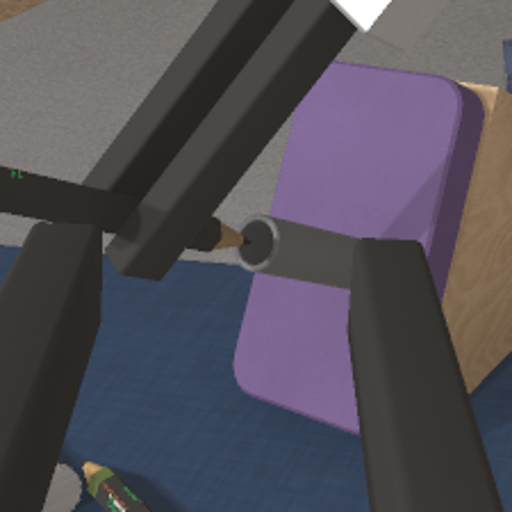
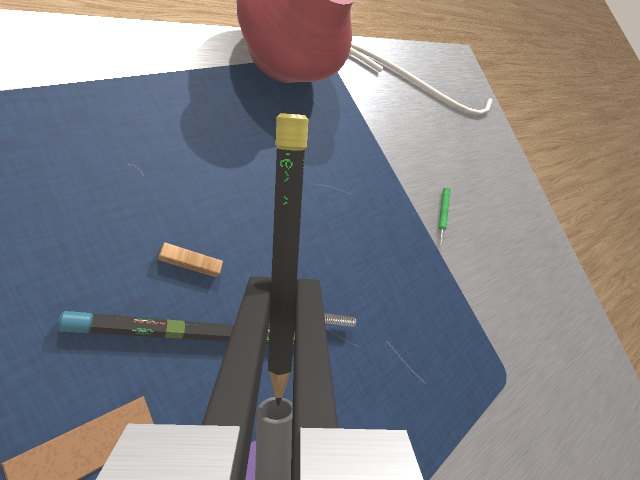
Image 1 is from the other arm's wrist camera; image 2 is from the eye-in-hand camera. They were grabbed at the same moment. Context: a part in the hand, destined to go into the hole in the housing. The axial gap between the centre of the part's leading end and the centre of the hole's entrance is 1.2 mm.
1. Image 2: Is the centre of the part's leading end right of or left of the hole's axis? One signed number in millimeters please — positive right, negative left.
0.4
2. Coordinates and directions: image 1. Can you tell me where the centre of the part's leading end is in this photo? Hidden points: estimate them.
(249, 242)
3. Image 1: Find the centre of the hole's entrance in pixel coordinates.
(255, 242)
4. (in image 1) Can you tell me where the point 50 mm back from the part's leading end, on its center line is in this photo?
(89, 207)
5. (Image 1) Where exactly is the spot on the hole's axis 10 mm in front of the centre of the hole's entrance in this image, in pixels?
(227, 236)
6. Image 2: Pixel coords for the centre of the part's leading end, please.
(278, 404)
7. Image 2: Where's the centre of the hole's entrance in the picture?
(276, 408)
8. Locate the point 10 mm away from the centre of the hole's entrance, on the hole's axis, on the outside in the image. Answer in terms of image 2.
(277, 383)
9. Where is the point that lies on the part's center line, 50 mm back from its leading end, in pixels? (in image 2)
(285, 267)
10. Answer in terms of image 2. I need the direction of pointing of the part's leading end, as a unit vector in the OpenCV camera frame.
[-0.07, 0.96, 0.27]
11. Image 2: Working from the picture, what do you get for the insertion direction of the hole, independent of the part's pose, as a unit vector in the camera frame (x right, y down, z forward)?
[-0.07, 0.96, 0.27]
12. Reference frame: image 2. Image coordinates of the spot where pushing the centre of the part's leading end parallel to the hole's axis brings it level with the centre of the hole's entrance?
(278, 407)
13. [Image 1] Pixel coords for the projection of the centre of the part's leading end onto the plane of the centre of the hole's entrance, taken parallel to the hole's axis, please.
(252, 243)
